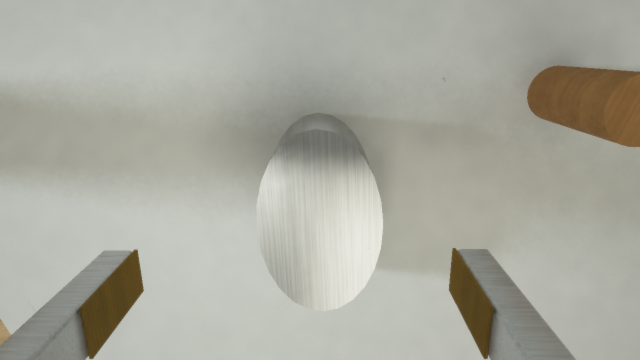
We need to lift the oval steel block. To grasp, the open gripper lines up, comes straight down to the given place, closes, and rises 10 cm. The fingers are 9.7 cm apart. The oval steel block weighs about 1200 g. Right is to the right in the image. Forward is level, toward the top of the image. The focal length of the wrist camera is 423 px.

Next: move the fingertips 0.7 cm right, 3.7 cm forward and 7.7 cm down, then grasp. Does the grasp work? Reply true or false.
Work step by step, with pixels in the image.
Open fingertips: (214, 114) and (425, 112)
Their height above the table: 1.6 cm
Way in: clear.
The fingers overlap it by 2.8 cm from their tips.
They meet a corner or a slope.
That's too steep for friction to hold.
Answer: false
